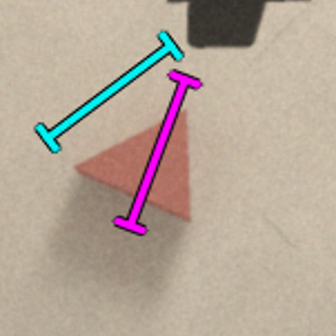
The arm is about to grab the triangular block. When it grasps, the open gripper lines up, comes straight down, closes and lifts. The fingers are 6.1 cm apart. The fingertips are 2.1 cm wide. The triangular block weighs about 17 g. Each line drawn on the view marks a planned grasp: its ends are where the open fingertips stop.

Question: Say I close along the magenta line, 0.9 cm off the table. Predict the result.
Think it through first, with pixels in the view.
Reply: Open fingertips: [130, 225] and [185, 79]
Way in: clear.
The fingers overlap it by 1.3 cm from their tips.
Width at the pads: 3.7 cm
Once gripped, the pads press on it head-on.
Weight: about 17 g
Center of mass: [150, 167], 0.4 cm horizontally from the middle of where it's gripped
The pads can hold that.
Answer: It's held firmly, and lifts cleanly.
